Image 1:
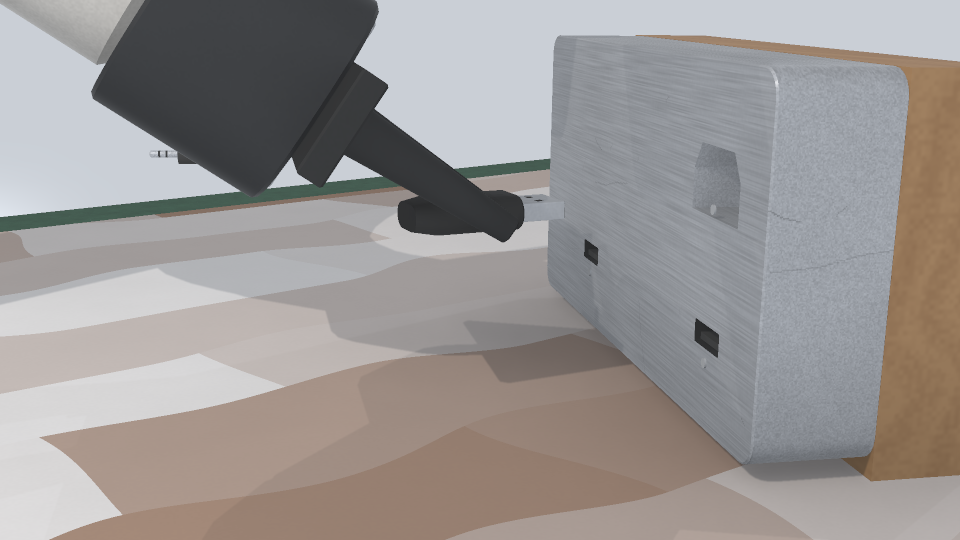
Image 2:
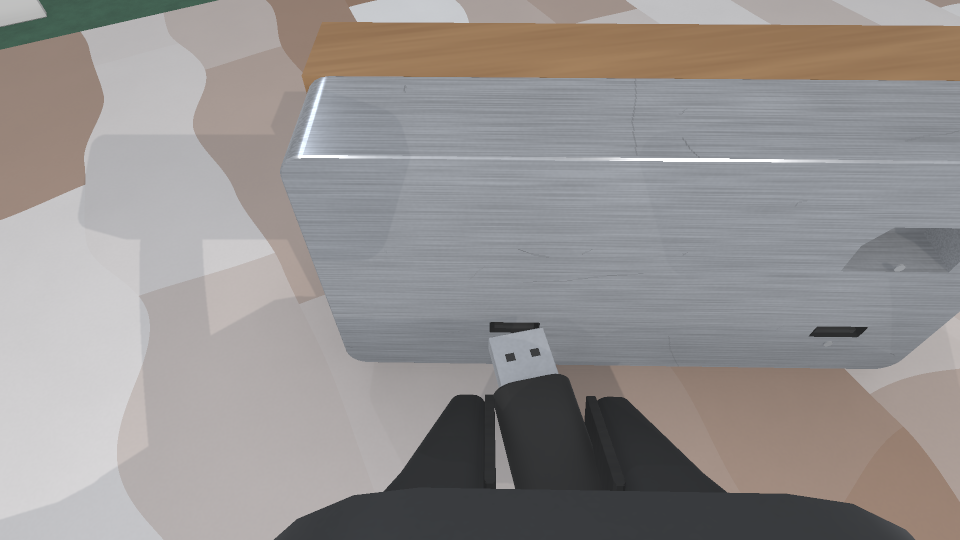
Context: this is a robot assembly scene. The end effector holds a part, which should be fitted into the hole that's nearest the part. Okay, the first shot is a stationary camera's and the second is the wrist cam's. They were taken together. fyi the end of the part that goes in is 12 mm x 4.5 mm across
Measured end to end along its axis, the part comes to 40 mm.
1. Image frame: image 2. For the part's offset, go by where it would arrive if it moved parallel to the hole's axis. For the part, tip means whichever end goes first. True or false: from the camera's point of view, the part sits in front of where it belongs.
True
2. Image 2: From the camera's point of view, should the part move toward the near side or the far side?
Toward the far side.
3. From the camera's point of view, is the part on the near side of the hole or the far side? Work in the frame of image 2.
The near side.
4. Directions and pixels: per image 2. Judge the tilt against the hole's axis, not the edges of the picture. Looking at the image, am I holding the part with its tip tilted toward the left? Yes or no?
Yes
